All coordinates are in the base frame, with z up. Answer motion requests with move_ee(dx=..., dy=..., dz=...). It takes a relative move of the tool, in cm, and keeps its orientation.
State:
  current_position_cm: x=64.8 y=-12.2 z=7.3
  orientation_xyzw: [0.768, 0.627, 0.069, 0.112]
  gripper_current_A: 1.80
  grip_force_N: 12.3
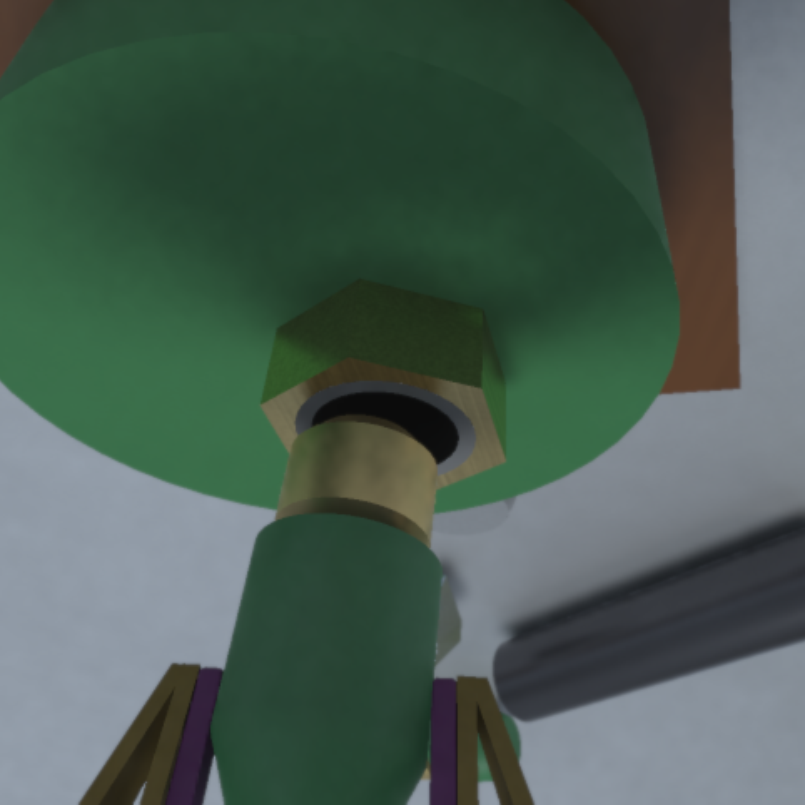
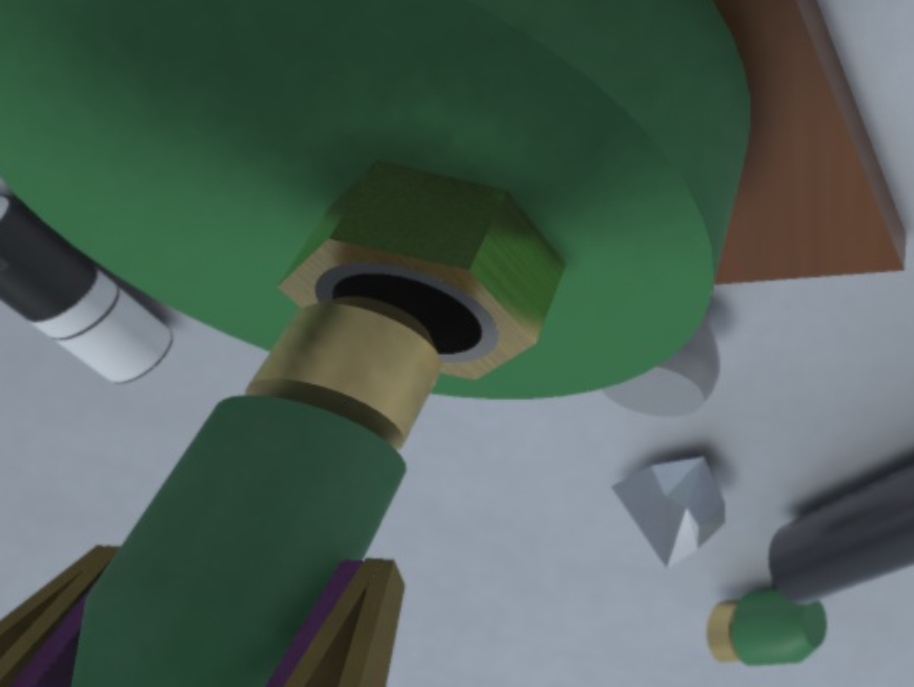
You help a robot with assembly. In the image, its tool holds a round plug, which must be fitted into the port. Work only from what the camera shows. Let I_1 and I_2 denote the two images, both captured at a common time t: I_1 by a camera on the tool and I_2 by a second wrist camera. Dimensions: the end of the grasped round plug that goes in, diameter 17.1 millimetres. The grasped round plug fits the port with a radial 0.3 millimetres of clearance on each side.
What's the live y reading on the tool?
-12.2 cm
